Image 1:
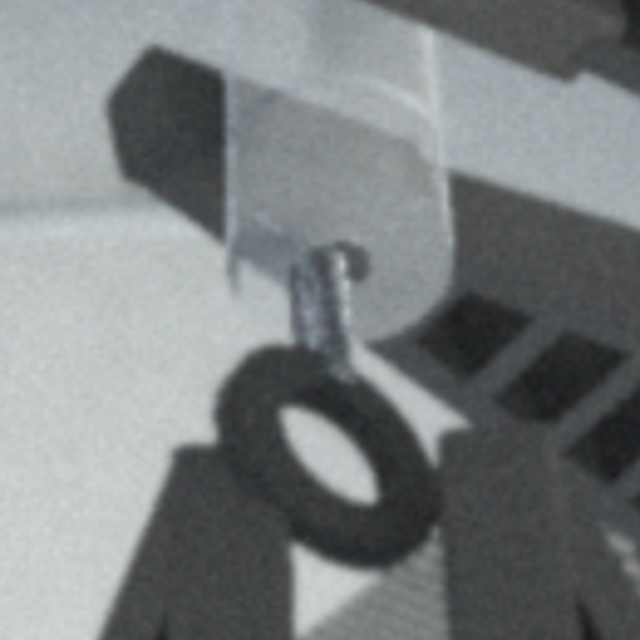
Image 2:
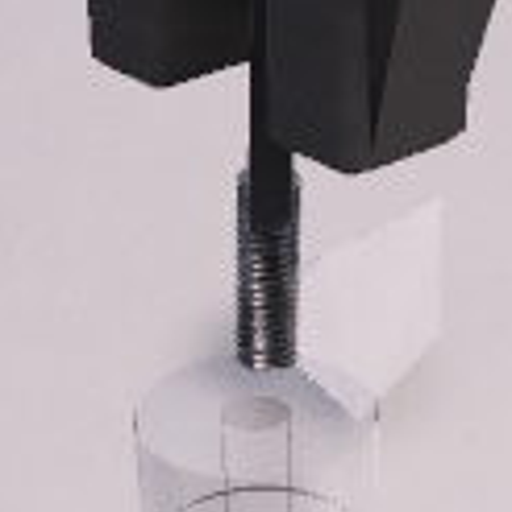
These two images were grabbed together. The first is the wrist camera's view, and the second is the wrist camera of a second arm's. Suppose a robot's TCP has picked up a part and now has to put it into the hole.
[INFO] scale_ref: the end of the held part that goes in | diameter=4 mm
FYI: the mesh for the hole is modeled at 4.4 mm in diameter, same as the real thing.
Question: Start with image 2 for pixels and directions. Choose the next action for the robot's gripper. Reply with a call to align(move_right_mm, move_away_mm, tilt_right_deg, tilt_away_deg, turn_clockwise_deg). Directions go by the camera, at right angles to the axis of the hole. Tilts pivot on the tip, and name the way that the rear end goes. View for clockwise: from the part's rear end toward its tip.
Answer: align(-0.8, -2.7, -2, 0, 0)
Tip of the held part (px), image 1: (316, 265)
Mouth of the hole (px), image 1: (340, 265)
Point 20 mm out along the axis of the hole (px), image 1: (352, 483)
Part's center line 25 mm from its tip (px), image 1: (336, 539)
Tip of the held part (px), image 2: (266, 360)
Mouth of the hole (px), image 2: (255, 413)
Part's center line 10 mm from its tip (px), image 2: (268, 215)
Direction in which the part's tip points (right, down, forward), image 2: [0.00, 0.78, 0.62]
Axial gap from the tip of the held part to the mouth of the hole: 2.3 mm
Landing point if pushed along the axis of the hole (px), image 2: (267, 391)
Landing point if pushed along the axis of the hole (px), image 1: (315, 242)
